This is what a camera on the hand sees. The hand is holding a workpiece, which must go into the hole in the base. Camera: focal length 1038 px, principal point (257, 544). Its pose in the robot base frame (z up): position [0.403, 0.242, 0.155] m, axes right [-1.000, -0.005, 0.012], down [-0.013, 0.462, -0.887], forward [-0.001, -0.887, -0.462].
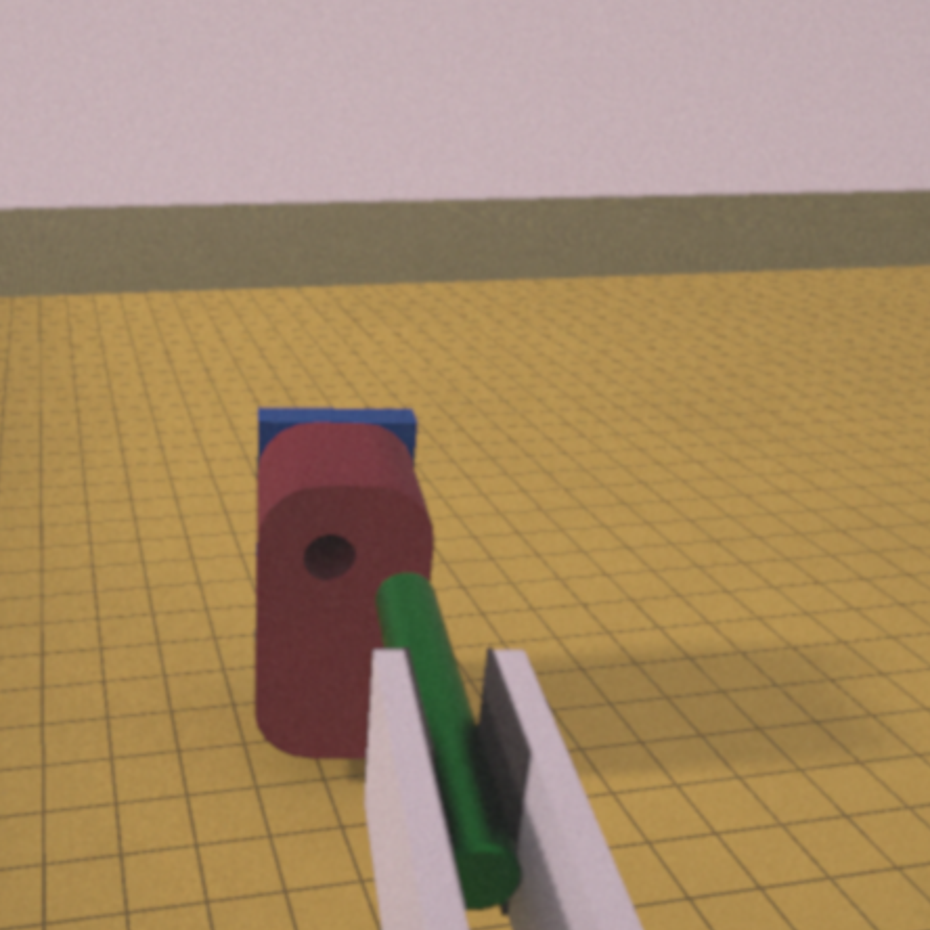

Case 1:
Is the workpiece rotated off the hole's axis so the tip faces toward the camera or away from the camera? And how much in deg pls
away, 1 degree
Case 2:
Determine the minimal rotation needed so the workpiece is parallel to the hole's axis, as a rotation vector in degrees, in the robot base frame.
[-1, 0, 0]
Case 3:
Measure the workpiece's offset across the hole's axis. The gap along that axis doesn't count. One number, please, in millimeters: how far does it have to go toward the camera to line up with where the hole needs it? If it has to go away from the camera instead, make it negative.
-10.6 mm
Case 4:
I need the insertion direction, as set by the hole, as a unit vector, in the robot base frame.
[0.00, -1.00, 0.00]
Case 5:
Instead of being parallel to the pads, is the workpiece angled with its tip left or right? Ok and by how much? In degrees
0 degrees
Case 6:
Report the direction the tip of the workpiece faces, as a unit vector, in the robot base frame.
[0.00, -1.00, -0.02]
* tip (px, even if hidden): (405, 597)
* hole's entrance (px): (329, 558)
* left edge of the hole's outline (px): (303, 562)
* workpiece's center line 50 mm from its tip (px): (459, 808)
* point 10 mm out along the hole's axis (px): (332, 583)
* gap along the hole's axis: 36.9 mm
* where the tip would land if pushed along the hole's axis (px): (381, 499)
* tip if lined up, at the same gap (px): (342, 663)
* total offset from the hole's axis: 15.9 mm
